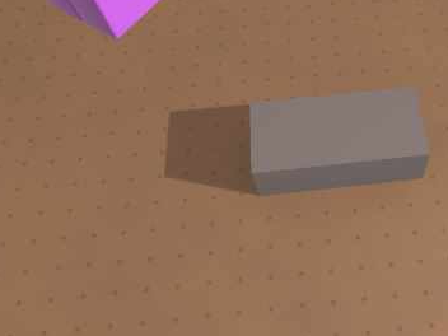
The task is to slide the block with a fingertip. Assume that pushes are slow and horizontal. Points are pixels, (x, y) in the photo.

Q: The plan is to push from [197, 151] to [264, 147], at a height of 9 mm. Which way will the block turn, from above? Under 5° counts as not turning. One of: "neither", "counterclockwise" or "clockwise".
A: neither
